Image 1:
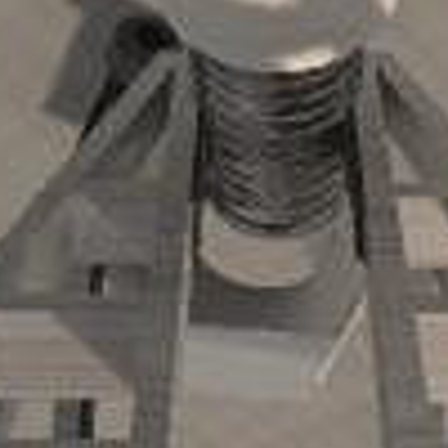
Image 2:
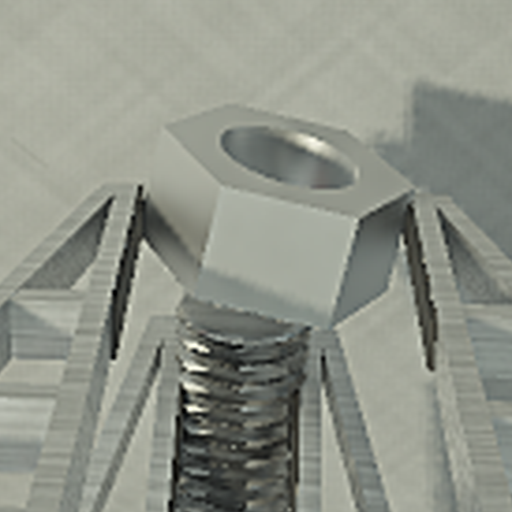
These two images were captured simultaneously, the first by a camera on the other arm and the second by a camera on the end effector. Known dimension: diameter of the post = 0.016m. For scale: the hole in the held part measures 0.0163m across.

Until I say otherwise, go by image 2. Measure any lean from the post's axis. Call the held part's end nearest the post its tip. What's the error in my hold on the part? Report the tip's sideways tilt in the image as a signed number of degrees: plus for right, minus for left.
-10°

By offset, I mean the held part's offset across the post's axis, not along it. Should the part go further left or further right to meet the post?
left

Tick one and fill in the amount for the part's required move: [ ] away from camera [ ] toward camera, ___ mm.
Away from camera, 1 mm

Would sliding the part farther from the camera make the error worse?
No

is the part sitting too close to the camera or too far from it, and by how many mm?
too close to the camera, 1 mm
